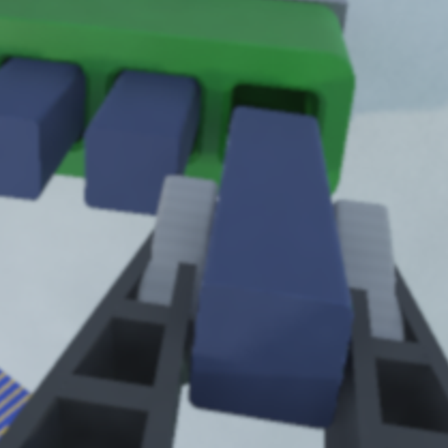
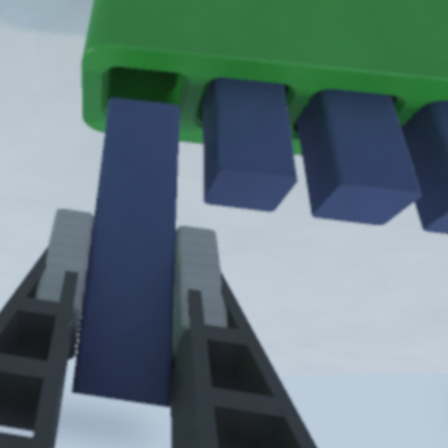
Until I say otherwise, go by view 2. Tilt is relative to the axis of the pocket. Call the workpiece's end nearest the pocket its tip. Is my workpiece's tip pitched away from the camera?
No.

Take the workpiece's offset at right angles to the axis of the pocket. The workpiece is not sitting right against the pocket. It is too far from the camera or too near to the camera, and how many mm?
Too near to the camera, by 0.9 mm.

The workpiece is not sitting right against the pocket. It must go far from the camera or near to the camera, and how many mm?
Far from the camera, by 0.9 mm.

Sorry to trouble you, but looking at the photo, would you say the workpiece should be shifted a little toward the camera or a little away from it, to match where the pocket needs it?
away
